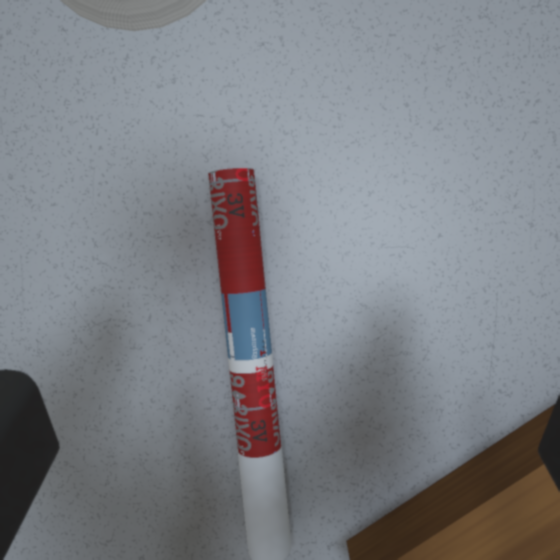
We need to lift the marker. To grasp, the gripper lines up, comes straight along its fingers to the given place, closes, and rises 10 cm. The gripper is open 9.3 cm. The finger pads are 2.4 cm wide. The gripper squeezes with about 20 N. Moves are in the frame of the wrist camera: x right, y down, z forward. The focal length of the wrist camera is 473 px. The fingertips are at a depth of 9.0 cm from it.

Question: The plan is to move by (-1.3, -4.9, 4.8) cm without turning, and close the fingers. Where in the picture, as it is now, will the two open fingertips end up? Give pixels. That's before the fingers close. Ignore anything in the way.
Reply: (85, 197) and (405, 195)

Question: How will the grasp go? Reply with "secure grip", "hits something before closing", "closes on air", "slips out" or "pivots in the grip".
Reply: closes on air
